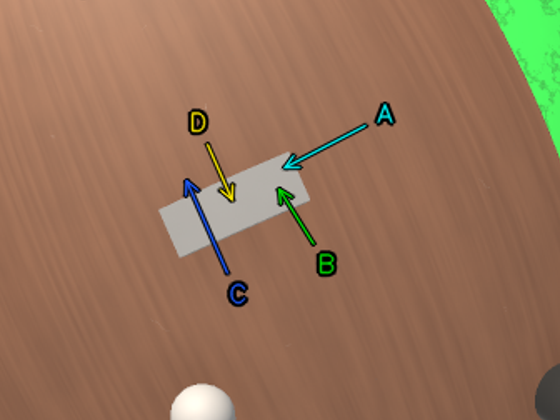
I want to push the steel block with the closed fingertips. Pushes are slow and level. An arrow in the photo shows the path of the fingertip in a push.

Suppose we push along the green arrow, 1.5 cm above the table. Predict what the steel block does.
It slides, and turns counterclockwise by about 25° (seen from above).
